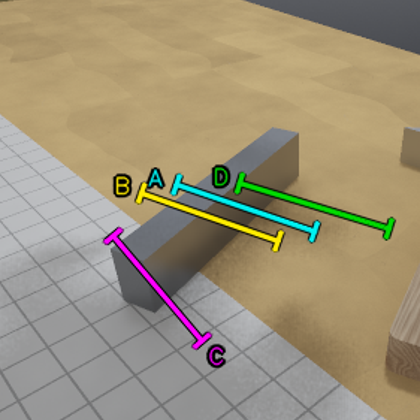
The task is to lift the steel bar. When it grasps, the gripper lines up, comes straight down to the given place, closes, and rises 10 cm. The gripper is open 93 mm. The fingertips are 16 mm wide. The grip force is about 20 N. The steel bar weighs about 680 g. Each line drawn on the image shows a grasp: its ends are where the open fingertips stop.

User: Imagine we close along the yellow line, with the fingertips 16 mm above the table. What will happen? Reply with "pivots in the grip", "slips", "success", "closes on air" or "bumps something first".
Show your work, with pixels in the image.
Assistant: Open fingertips: (141, 193) and (278, 241)
Way in: clear.
The fingers overlap it by 15 mm from their tips.
Width at the pads: 19 mm
Once gripped, the pads press on it head-on.
Weight: about 680 g
Center of mass: (223, 205), 14 mm horizontally from the middle of where it's gripped
The pads can hold that.
Answer: success
